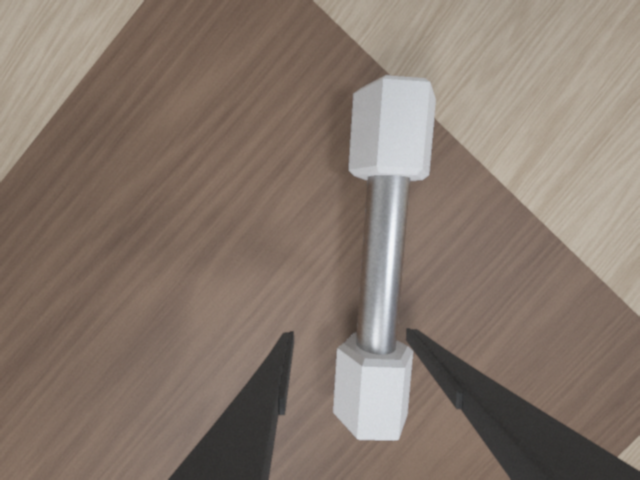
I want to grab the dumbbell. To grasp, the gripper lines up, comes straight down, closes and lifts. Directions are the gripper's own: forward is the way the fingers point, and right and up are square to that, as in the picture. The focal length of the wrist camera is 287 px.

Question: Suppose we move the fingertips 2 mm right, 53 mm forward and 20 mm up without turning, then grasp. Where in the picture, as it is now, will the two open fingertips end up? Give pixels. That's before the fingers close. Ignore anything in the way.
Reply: [302, 265] and [380, 264]

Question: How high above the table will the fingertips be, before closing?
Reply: 19 mm

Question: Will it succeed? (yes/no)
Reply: no

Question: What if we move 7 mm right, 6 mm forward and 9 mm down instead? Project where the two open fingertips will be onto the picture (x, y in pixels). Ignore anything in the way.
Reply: [312, 349] and [416, 346]

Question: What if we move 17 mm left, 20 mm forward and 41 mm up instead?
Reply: [258, 233] and [357, 231]

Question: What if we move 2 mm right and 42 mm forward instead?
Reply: [301, 304] and [383, 302]

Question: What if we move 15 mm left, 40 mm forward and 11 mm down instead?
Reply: [272, 325] and [355, 322]

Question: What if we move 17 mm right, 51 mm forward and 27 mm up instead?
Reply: [328, 253] and [406, 252]

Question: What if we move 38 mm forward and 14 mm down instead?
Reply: [298, 331] and [382, 329]

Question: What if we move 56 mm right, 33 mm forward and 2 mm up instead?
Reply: [403, 303] and [489, 301]

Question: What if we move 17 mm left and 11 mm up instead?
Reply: [251, 312] and [364, 309]
